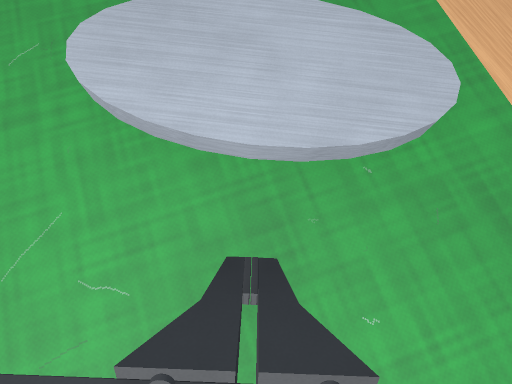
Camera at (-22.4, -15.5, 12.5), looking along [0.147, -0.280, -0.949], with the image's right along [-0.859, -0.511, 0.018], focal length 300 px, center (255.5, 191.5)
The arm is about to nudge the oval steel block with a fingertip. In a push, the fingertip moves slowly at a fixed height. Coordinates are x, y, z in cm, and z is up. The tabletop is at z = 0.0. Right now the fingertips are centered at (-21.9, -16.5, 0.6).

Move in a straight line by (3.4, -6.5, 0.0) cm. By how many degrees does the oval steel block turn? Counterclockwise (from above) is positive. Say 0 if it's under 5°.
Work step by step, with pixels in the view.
The push goes from (251, 261) to (260, 100).
In the view, it goes mostly up.
The center of mass is at (260, 71).
The push's line passes through the center of mass.
Pushing up, through the center of mass, slides it with almost no turn.
Answer: 0
